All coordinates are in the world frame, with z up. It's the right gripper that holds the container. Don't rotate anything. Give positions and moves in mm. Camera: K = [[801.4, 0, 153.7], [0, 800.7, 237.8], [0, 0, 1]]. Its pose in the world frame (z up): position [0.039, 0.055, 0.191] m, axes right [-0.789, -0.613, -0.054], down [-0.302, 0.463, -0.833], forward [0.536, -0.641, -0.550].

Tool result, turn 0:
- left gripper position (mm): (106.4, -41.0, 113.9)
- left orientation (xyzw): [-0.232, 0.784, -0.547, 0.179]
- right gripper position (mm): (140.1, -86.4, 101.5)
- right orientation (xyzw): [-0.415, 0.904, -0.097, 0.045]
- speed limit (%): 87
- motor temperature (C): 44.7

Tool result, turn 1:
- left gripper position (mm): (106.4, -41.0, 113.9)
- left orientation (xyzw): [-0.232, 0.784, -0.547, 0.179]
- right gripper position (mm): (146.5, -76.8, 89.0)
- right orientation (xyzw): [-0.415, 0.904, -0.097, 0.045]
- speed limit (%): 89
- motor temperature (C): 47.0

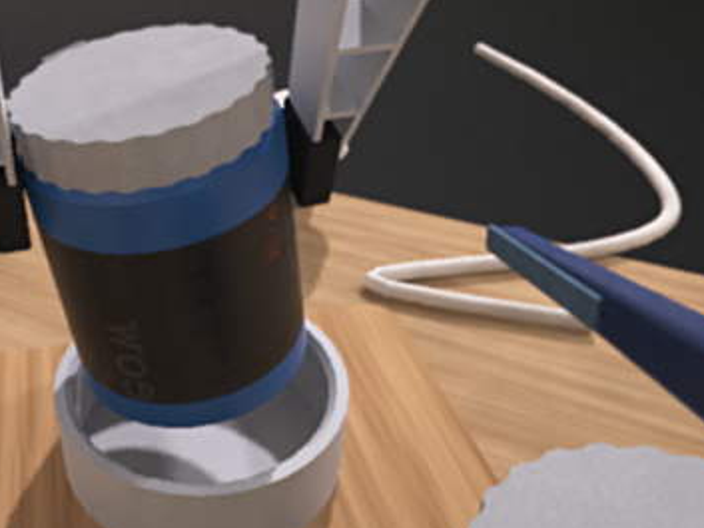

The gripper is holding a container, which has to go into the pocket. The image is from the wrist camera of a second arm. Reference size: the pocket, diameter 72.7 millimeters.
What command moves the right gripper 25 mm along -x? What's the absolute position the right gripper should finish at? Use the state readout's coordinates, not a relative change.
(121.5, -76.8, 89.0)
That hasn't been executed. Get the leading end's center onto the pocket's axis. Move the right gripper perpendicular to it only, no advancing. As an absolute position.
(141.9, -72.8, 89.0)
